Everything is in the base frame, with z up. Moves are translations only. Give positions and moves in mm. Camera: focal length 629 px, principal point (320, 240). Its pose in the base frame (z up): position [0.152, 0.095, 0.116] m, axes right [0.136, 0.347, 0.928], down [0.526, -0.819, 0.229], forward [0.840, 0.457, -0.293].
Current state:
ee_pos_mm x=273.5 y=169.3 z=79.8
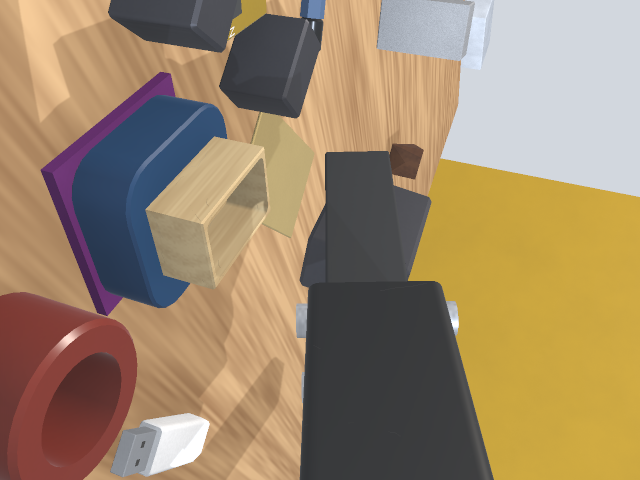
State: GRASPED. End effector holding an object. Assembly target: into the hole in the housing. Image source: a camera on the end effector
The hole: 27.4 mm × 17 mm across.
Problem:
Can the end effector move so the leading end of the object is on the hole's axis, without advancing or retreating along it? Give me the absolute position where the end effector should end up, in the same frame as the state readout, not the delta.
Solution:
x=273.9 y=166.6 z=79.8
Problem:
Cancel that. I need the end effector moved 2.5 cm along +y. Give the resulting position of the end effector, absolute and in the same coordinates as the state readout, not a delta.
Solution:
x=273.5 y=194.3 z=79.8
